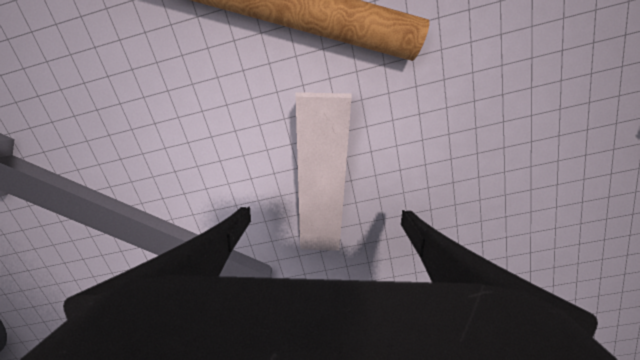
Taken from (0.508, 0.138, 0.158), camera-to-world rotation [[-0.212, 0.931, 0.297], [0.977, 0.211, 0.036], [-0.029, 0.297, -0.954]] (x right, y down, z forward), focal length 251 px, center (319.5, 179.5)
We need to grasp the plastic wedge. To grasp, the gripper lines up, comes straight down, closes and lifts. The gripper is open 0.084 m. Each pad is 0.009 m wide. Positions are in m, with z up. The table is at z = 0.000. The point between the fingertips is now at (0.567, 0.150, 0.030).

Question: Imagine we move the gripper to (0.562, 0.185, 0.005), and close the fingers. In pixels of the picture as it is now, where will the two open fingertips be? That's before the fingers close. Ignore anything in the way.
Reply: (315, 201) and (444, 203)

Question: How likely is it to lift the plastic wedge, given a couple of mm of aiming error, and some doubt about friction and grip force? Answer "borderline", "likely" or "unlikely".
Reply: unlikely

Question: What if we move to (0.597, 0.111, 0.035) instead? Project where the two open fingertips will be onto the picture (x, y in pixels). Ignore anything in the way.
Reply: (173, 249) and (320, 253)

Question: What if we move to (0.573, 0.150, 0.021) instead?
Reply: (254, 215) and (394, 218)

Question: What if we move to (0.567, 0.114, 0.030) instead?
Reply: (187, 200) and (338, 203)
